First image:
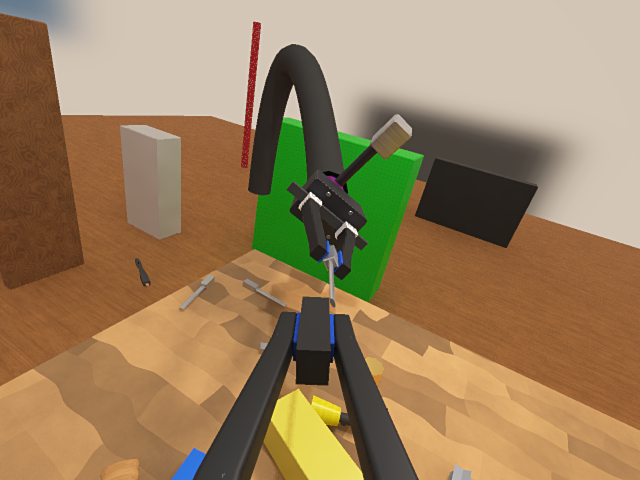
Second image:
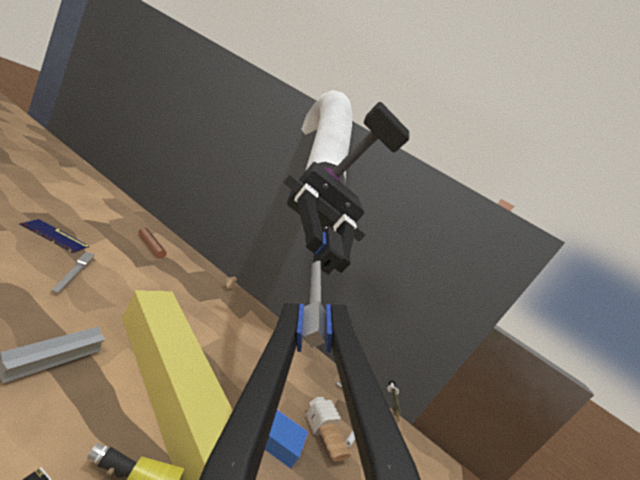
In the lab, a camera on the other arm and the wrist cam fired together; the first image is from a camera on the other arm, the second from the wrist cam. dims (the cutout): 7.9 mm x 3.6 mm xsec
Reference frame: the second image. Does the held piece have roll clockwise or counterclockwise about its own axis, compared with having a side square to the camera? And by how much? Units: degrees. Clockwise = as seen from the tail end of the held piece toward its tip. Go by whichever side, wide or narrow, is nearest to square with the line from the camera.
Hard to tell from this view: somewhere between 11 deg counterclockwise and 41 deg counterclockwise. I'd look again from closer, or from another side.
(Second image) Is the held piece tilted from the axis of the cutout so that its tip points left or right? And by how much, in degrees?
0 deg
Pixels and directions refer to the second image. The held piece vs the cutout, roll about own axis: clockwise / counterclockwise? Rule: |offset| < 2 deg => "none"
Clockwise
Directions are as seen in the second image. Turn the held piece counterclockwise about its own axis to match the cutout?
Yes
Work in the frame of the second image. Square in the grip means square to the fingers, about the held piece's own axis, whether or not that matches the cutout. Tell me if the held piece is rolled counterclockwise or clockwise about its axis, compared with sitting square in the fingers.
Counterclockwise
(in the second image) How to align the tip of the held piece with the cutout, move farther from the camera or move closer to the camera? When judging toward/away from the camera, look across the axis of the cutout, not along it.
Farther
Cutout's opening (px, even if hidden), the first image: (315, 312)
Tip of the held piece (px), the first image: (332, 302)
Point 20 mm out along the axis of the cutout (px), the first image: (316, 295)
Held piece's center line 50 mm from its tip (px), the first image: (331, 267)
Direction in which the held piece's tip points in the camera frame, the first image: [-0.01, 0.36, -0.93]
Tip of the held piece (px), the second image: (316, 263)
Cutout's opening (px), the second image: (327, 263)
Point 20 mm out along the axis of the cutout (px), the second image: (327, 276)
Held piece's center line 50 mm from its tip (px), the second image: (315, 302)
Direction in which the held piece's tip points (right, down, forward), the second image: [0.00, -0.39, 0.92]
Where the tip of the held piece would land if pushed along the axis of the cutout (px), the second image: (316, 256)
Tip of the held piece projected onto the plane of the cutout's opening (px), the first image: (333, 313)
